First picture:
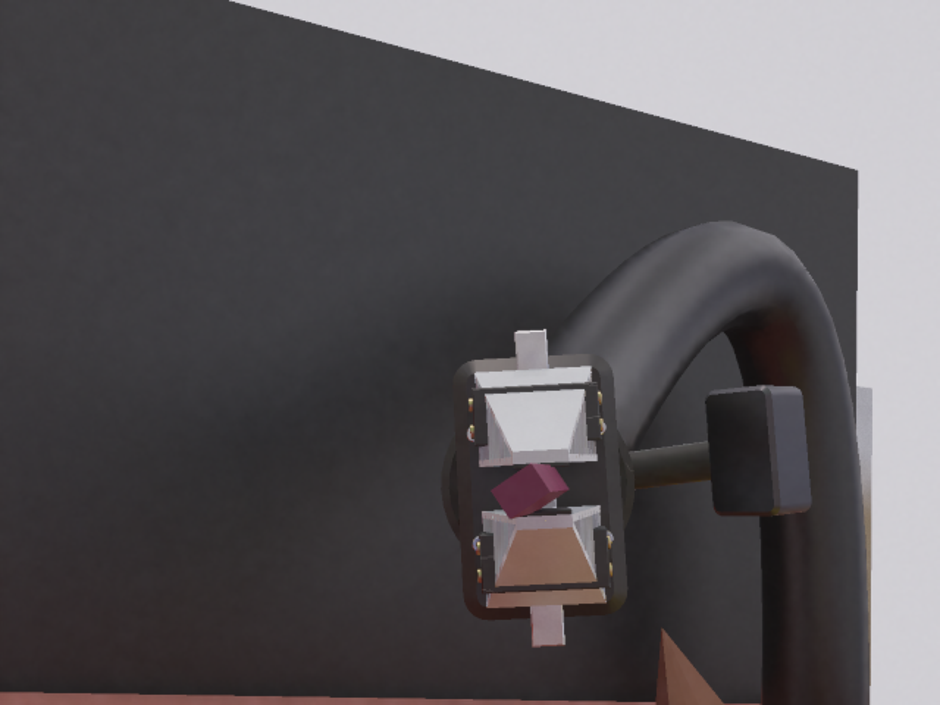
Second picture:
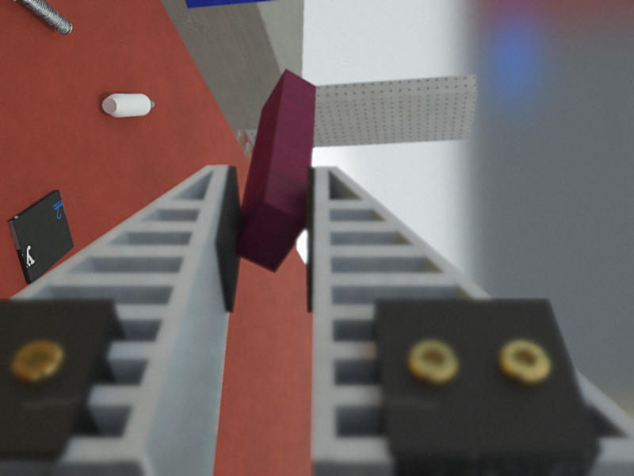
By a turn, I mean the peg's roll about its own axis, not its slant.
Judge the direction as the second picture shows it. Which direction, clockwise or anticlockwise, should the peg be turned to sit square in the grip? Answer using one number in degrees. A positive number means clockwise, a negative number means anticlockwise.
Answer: -31
